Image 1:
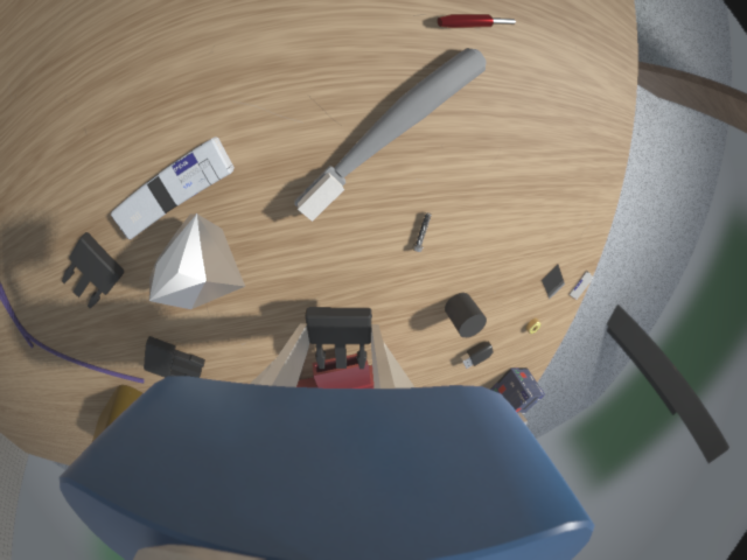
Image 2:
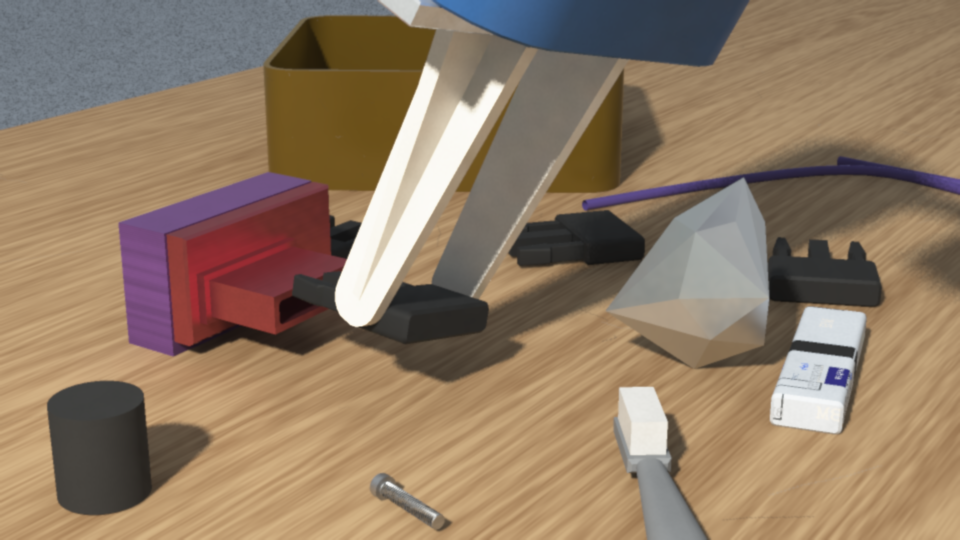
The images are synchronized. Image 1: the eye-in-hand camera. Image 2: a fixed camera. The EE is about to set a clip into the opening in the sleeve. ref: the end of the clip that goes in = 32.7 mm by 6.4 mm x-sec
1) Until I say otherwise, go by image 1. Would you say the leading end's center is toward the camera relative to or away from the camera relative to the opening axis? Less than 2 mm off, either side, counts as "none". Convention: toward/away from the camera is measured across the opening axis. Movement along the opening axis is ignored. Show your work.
Image 1: leading end at [341, 365], opening at [339, 363]
Image 2: leading end at [328, 281], opening at [316, 296]
Let g be the gap along the axis, d the offset away from image 1's camera, and s the offset to the right in image 1
s ≈ 1.1 mm
In image 1 it looks -1.4 mm out along the axis: 0.61 g + 0.79 d = -1.4
In image 2 it looks -5.1 mm across the axis (down is positive): 0.88 d + 0.47 s = -5.1
Solving: g = 6.0 mm, d = -6.4 mm
Final answer: Toward
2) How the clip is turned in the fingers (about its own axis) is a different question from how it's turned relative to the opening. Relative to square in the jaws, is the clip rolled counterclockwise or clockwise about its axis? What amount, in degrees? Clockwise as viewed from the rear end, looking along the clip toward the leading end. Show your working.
Across its leading end, its midline runs from [319, 365] to [364, 365]
Square in the fingers, that would run from [319, 365] to [364, 365]
So it's rolled about 0°
Final answer: 0°
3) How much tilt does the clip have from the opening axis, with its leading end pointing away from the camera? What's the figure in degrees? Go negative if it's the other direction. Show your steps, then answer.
If it were straight, the clip would be seen about 37° from end-on
It's seen about 39° from end-on
Its rear end leans 39 - 37 = 2° away from the camera, so its leading end points toward the camera
Final answer: -2
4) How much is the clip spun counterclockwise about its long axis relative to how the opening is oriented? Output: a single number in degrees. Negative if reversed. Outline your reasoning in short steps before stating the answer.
Across its leading end, its midline runs from [319, 365] to [364, 365]
Matched to the opening, that would run from [319, 368] to [363, 362]
So it's rolled about 12° clockwise
Final answer: -12
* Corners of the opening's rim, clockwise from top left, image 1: [315, 364], [362, 354], [364, 362], [316, 372]
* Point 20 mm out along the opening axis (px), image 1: [335, 345]
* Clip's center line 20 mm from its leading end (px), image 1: [340, 345]
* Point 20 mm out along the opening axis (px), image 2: [369, 310]
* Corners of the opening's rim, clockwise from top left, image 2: [278, 301], [351, 269], [351, 291], [279, 325]
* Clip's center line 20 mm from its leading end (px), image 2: [377, 298]
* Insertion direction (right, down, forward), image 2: [-0.83, -0.19, 0.52]
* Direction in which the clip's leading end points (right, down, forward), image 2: [-0.77, -0.24, 0.59]
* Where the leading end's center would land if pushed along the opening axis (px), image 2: [313, 278]
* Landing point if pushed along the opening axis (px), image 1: [343, 370]
